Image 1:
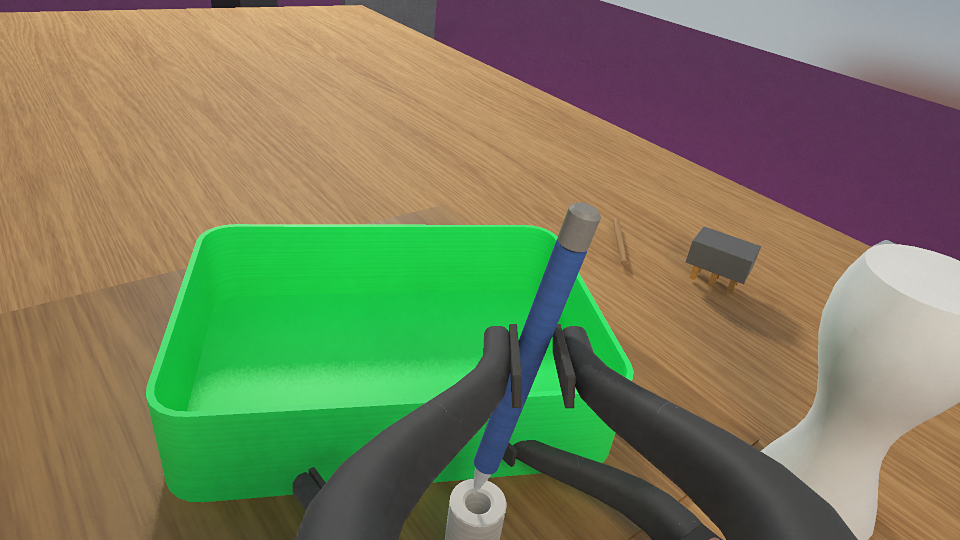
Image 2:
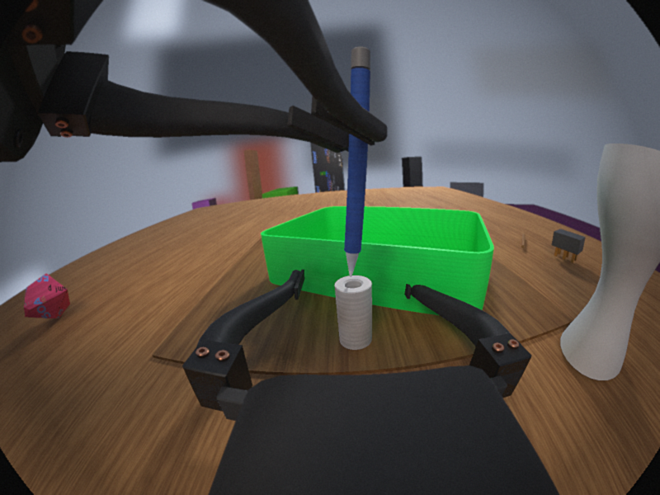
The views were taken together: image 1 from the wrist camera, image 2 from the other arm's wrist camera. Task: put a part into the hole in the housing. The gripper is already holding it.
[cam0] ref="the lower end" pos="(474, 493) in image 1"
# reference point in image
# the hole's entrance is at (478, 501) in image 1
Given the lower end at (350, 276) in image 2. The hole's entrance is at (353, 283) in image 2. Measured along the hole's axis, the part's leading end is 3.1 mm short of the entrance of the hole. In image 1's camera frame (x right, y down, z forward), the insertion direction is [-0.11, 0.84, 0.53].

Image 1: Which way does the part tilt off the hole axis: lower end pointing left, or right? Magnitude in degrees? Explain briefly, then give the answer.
Lower end at (474, 493)
50 mm back along its center line: (518, 381)
If it were straight, that would be at (493, 378)
The difference has a component of 25.6 px right
At about 3.54 px/mm, that's 25.6 / 3.54 = 7.2 mm
Its tail end leans asin(7.2 / 50) = 8° that way, so its lower end points left
Answer: left, 8 deg

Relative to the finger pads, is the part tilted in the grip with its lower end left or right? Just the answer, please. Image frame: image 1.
left

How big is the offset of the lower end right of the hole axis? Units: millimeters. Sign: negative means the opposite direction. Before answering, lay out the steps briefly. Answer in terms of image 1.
Lower end at (474, 493), hole at (478, 501)
Gap along the axis ≈ 3.1 mm
Pushed straight in, it lands at (473, 499)
Its miss has a component of 5.1 px left
Scale that way ≈ 3.07 px/mm
Offset = 5.1 / 3.07 = 1.7 mm
Answer: -1.7

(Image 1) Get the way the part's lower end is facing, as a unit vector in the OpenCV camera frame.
[-0.25, 0.82, 0.52]

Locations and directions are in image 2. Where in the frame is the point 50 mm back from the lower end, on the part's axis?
(357, 175)

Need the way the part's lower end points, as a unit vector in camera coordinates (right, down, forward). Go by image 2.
[-0.02, 0.91, 0.41]

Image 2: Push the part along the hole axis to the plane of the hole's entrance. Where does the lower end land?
(351, 282)
